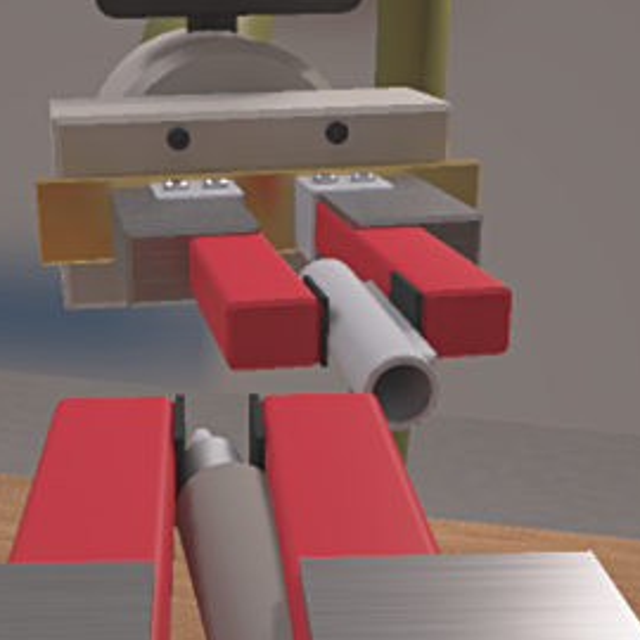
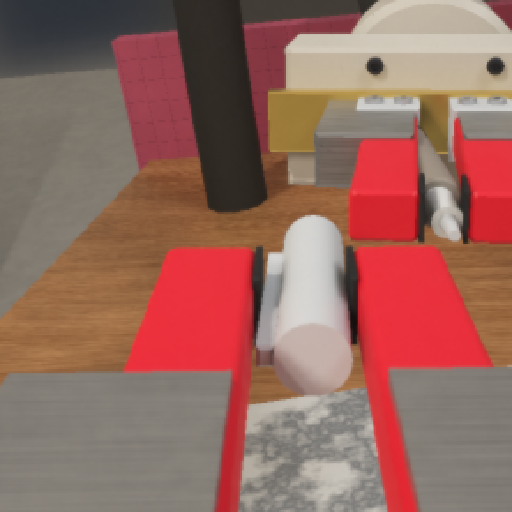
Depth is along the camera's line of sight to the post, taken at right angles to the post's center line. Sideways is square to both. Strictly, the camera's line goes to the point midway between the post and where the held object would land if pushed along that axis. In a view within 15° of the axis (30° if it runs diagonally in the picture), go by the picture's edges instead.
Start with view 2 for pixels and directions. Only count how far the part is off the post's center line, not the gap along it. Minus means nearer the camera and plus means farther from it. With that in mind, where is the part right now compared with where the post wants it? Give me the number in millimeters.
-9.3 mm
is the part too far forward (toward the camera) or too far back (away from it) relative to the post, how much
too far forward, 9.3 mm
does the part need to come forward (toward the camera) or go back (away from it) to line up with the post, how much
back, 9.3 mm
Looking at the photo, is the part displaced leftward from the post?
Yes
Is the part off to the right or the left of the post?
It's off to the left.
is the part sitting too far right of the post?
no
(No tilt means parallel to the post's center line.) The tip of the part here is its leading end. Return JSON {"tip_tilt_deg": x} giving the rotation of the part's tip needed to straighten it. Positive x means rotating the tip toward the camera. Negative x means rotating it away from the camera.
{"tip_tilt_deg": 2}
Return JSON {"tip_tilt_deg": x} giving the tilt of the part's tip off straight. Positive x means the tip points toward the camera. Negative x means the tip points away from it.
{"tip_tilt_deg": -2}
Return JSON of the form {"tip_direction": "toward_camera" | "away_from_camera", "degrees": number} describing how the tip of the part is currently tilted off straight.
{"tip_direction": "away_from_camera", "degrees": 2}
